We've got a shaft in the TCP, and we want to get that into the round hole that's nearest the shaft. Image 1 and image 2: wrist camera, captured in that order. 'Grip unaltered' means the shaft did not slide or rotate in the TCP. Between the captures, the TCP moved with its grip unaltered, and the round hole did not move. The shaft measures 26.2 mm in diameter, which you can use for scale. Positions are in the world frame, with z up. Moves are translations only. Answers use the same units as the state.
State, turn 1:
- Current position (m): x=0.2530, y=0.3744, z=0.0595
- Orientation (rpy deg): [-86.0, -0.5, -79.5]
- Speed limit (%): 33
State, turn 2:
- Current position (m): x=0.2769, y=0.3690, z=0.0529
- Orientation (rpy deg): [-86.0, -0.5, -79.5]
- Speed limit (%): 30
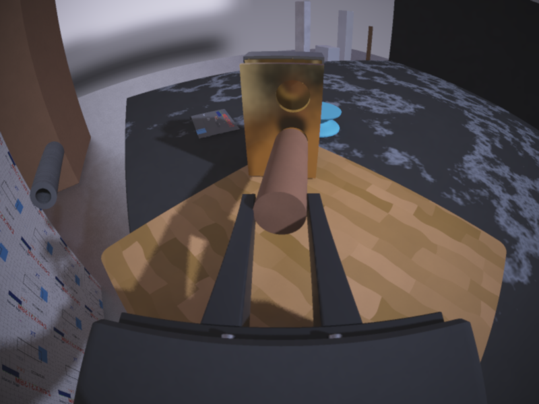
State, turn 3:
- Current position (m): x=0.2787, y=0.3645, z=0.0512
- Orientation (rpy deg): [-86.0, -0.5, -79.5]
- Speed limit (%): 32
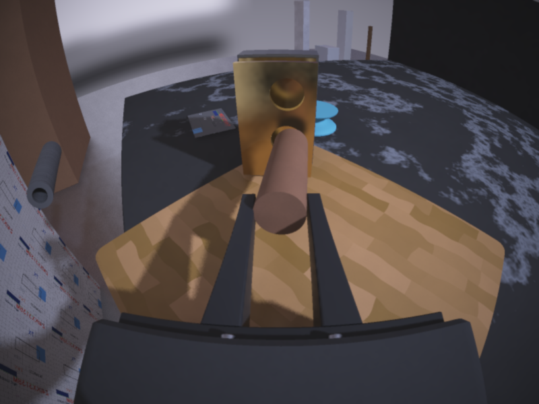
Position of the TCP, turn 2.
x=0.2769, y=0.3690, z=0.0529
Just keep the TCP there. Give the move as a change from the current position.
x=0.0000, y=0.0000, z=0.0000
